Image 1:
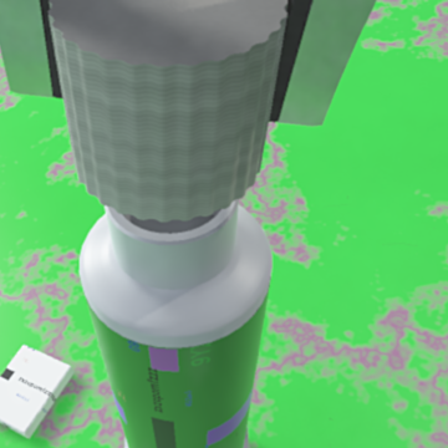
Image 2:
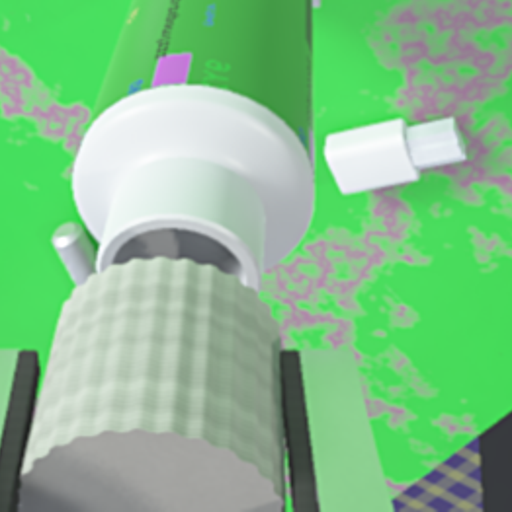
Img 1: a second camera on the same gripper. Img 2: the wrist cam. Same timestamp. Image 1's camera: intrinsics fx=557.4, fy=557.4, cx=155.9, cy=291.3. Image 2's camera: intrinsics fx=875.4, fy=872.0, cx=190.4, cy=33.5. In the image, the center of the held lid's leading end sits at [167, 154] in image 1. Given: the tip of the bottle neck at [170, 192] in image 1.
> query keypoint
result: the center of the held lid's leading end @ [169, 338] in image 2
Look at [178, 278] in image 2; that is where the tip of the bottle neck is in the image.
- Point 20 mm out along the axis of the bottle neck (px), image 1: [164, 79]
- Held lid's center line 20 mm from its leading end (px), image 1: [167, 17]
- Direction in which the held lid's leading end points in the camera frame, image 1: [0.02, 0.60, 0.80]
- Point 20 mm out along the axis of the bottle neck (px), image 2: [155, 415]
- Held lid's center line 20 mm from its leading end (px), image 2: [152, 496]
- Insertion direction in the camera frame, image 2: [0.11, -0.51, 0.85]
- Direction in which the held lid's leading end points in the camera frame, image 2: [0.07, -0.50, 0.86]
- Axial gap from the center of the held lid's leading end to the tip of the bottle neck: 9 mm
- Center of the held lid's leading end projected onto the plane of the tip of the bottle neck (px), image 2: [178, 285]
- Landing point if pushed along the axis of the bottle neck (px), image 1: [170, 197]
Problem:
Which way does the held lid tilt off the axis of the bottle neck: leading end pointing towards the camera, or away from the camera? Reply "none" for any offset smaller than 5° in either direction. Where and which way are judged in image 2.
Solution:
none
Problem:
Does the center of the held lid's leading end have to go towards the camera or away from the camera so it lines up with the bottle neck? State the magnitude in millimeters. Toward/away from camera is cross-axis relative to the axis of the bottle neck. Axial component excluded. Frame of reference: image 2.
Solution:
Towards, 1 mm
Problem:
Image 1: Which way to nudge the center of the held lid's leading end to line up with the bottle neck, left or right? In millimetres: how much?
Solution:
0 mm
